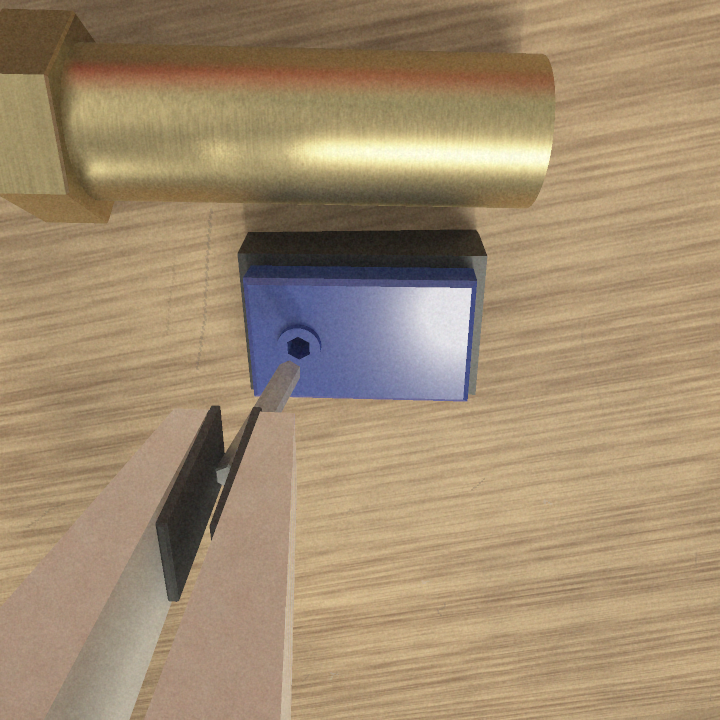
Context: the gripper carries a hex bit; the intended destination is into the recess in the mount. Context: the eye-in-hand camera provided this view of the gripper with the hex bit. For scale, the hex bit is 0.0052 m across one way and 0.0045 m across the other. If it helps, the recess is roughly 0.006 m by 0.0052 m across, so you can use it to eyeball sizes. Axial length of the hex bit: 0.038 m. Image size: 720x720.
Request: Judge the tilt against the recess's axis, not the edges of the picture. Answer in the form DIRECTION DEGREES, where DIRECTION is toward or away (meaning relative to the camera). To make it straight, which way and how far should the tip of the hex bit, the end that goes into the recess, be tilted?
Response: away 2

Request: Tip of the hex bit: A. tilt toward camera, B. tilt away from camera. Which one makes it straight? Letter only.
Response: B

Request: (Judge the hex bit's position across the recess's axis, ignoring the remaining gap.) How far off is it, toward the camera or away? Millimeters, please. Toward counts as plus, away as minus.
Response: +1 mm

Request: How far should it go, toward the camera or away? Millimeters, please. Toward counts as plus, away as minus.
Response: -1 mm
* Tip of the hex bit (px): [290, 370]
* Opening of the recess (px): [298, 348]
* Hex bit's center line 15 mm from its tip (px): [269, 406]
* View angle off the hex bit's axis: 32°
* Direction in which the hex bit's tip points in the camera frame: [0.17, -0.45, 0.88]
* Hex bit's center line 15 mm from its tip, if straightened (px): [277, 406]
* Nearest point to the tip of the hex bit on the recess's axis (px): [289, 374]
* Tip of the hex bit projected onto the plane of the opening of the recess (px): [299, 343]
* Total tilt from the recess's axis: 6°
